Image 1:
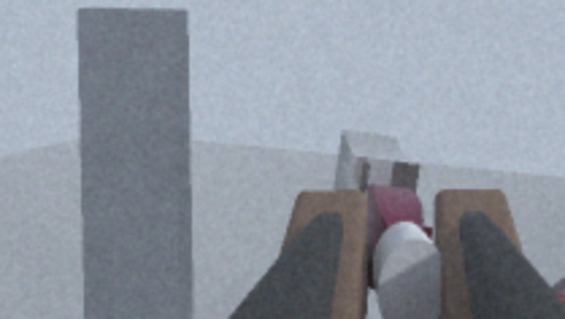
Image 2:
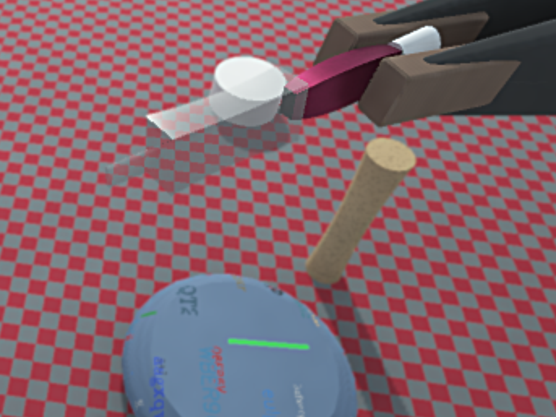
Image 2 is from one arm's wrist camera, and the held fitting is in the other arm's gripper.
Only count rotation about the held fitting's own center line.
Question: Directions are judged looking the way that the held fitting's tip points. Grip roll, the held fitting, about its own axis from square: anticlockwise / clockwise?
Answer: Clockwise
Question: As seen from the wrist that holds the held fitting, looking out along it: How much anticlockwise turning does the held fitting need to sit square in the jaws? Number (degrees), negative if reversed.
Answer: 9
